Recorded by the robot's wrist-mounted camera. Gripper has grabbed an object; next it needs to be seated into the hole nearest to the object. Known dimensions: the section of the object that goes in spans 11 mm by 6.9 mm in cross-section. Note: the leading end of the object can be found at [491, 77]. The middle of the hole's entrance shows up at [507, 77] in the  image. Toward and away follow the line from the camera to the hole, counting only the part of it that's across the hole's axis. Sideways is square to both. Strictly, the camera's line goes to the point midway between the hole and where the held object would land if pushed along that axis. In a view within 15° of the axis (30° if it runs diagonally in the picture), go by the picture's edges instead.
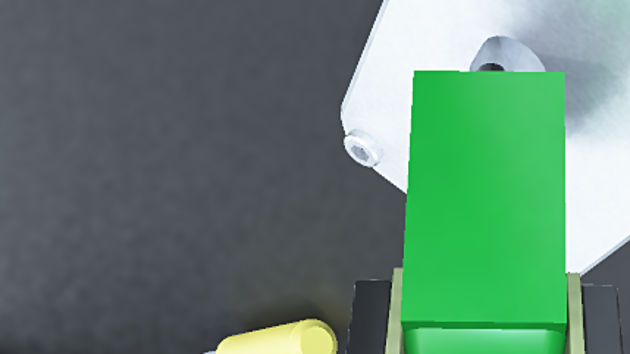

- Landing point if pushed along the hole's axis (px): [498, 67]
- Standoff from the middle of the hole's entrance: 1.6 mm

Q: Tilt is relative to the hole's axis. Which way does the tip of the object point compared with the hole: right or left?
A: Left

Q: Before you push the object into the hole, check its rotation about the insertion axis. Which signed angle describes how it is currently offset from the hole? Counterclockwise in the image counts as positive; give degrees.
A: +22°
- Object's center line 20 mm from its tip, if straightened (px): [394, 208]

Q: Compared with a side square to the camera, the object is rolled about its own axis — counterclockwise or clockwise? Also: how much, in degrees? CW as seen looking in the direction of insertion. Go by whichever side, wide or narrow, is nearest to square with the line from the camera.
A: 1 degree counterclockwise
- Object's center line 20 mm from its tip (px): [488, 239]
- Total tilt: 29 degrees
